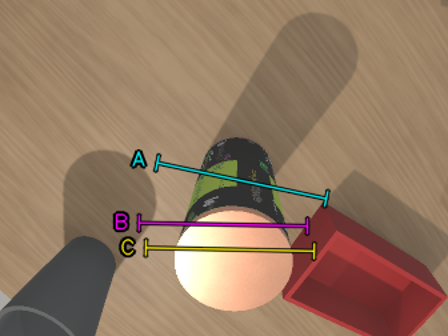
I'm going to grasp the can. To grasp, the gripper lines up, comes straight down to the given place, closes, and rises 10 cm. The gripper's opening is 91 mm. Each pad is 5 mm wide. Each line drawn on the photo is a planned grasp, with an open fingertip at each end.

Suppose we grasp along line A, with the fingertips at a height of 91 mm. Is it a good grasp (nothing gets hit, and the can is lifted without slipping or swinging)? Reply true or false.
false
